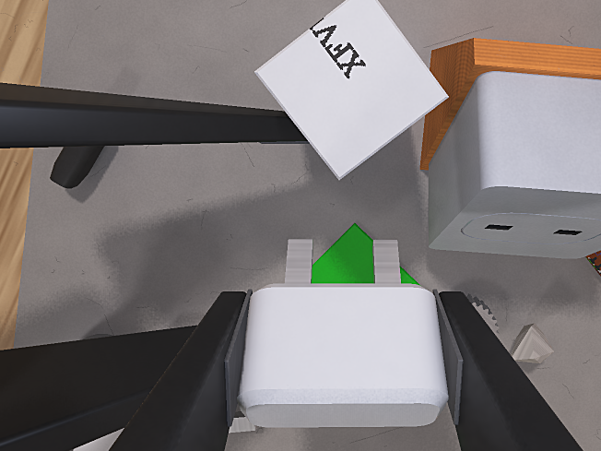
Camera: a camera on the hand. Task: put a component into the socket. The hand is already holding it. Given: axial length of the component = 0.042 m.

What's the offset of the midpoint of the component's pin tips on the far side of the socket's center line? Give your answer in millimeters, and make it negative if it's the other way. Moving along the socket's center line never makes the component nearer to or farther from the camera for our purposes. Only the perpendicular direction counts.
-34.1
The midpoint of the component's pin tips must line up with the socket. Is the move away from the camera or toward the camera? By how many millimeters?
34.1 mm away
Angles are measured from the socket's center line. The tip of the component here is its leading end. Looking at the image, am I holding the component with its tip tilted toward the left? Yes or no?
Yes
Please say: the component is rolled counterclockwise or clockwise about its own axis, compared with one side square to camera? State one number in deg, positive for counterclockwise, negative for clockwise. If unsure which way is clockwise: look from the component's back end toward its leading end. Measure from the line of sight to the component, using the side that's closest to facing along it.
-1
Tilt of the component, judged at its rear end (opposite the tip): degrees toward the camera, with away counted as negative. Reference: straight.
20°
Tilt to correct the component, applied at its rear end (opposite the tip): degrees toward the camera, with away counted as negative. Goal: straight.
-20°
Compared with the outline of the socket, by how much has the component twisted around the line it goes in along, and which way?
Anticlockwise, 2°.
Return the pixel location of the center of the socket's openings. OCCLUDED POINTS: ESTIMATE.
(533, 229)
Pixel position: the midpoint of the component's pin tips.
(342, 242)
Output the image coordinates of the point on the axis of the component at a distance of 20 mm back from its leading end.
(342, 314)
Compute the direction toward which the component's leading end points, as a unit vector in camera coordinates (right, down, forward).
[-0.01, -0.72, 0.70]
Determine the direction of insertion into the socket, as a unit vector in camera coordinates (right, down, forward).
[0.06, -0.92, 0.39]
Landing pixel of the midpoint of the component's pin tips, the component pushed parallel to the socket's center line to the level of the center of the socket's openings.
(346, 195)
